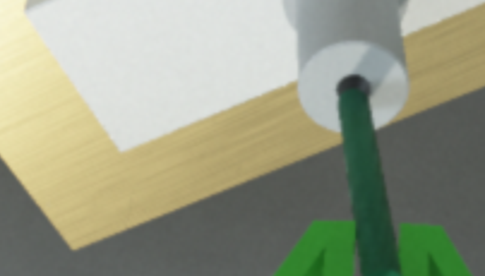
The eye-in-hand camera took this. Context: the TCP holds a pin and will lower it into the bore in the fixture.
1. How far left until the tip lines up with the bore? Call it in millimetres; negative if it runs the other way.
-0.3
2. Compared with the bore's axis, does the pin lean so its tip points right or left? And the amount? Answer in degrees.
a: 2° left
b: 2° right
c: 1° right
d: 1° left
a
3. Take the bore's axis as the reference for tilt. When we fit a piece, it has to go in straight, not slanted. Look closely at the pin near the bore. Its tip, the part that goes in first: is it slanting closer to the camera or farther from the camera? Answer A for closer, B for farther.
B
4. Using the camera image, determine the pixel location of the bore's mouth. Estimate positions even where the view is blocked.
[354, 89]
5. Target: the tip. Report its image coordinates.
[353, 103]
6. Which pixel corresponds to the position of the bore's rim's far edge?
[355, 103]
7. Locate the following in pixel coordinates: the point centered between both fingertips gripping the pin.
[377, 235]
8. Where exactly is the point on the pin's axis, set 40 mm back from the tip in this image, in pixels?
[375, 240]
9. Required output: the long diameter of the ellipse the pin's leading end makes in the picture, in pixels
33 px
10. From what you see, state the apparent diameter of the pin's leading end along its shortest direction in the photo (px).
30 px
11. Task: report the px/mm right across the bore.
6.9
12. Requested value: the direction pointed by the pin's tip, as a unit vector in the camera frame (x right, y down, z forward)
[-0.06, -0.46, 0.89]
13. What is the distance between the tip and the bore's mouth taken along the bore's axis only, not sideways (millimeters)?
2.0 mm
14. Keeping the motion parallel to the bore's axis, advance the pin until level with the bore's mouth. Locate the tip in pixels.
[352, 95]
